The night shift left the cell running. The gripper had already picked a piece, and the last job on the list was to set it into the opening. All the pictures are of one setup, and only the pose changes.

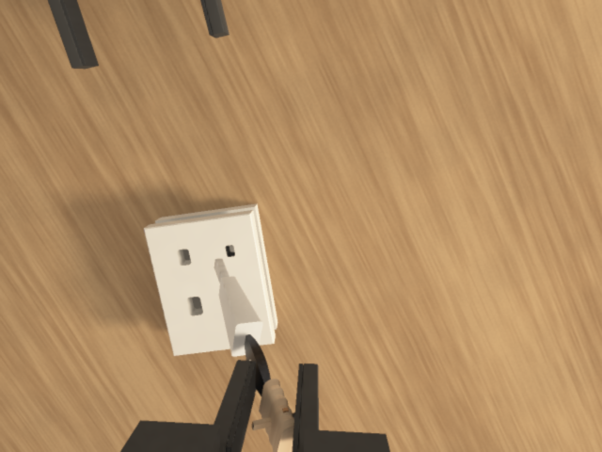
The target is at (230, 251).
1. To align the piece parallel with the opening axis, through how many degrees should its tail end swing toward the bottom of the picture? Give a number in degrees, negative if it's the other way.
-17

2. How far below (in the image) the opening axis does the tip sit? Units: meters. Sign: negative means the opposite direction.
-0.0016

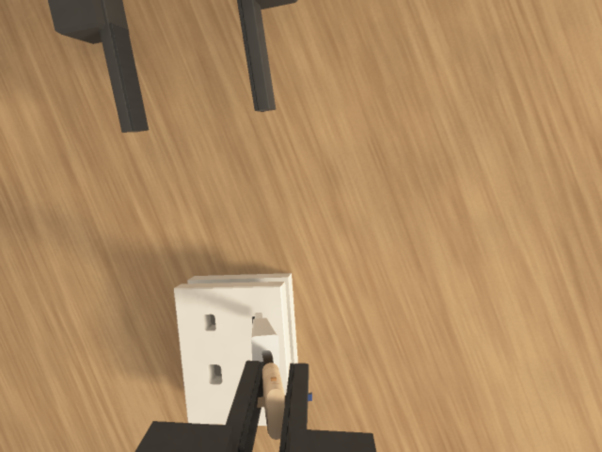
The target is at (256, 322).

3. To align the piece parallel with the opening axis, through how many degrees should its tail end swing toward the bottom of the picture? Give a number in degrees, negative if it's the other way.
3

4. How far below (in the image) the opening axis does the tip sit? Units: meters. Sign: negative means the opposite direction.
-0.0025

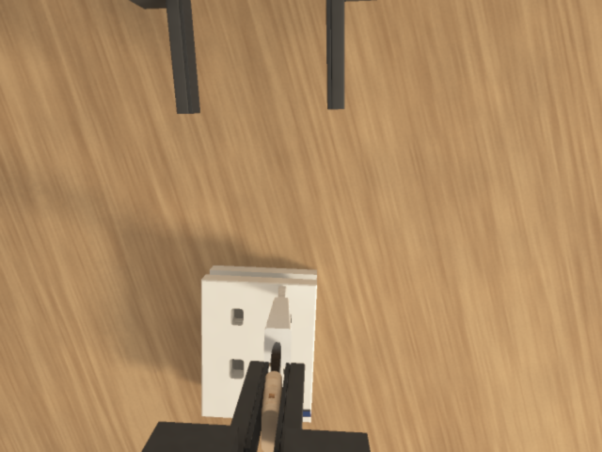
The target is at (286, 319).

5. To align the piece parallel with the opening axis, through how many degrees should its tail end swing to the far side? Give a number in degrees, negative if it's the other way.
-6

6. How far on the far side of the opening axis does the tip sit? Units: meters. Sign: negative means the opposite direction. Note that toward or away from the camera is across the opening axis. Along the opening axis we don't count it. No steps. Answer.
-0.0101

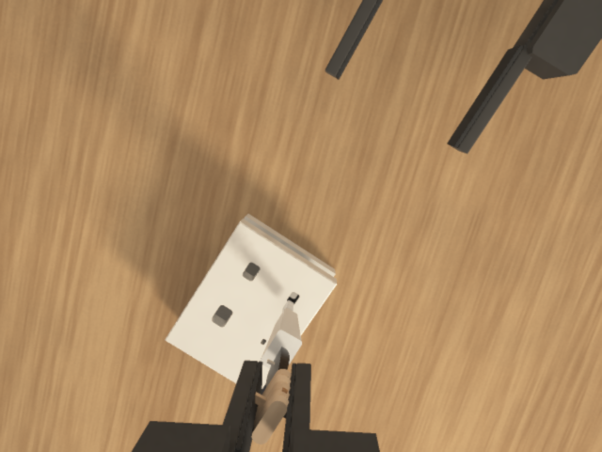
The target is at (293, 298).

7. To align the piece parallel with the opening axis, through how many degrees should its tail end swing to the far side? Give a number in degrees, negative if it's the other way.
0

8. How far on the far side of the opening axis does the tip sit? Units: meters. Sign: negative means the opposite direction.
0.0021

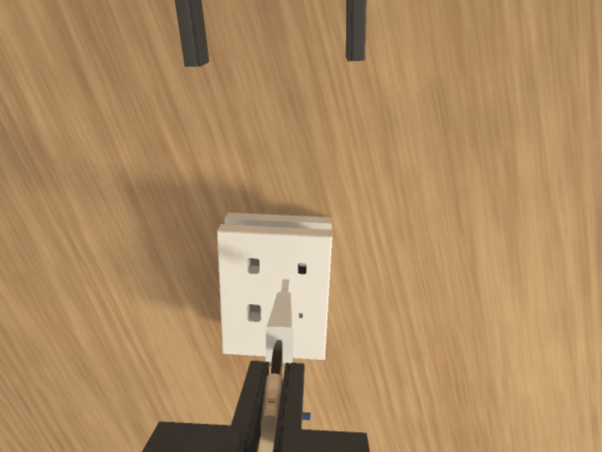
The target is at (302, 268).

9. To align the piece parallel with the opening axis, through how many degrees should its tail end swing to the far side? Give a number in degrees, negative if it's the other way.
2

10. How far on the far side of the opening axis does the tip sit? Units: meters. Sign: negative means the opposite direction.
0.0027

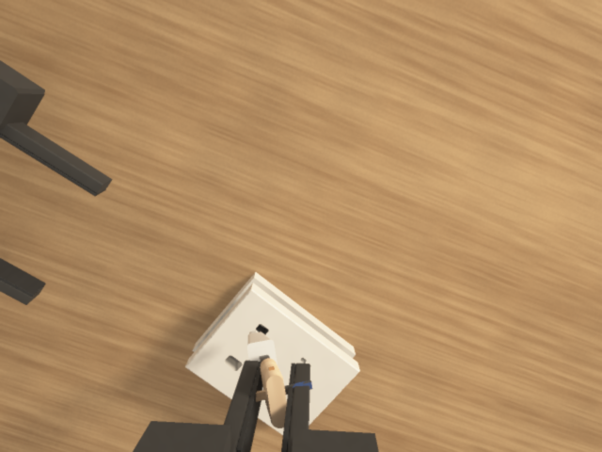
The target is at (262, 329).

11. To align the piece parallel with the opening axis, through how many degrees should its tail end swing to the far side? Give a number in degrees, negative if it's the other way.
17

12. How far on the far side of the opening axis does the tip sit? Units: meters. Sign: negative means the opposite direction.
-0.0013

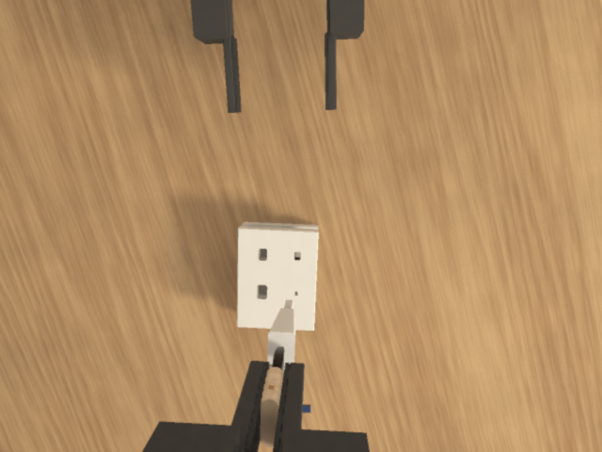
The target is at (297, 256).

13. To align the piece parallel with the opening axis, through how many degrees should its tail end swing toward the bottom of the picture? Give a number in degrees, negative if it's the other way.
0

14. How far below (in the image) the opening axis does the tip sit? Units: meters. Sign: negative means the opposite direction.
0.0000
